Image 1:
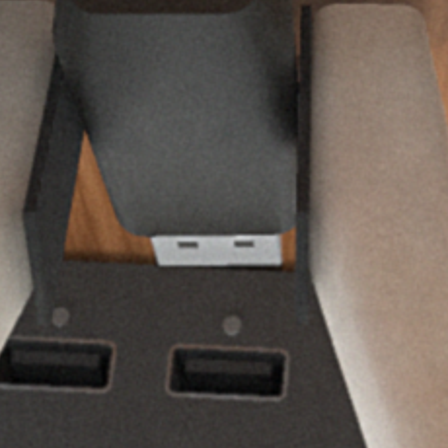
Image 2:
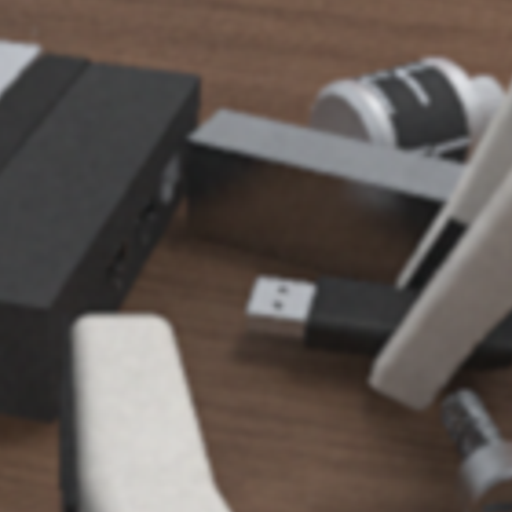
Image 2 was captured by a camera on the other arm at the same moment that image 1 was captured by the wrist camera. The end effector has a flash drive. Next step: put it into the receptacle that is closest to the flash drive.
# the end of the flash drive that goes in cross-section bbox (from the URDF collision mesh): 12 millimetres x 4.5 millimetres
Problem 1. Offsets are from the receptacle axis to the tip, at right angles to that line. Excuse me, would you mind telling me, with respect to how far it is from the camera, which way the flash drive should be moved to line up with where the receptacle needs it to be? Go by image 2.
Nearer the camera

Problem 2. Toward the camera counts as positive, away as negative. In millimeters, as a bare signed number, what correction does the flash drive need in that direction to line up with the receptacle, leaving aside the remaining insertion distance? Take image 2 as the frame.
2.2

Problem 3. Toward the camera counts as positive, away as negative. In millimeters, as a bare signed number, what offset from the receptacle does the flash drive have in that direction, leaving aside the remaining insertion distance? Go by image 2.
-2.2

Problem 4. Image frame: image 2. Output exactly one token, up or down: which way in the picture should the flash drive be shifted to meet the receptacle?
up

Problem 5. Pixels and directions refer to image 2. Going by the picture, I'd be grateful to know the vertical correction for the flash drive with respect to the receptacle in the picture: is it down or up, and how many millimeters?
Up, 3.7 mm
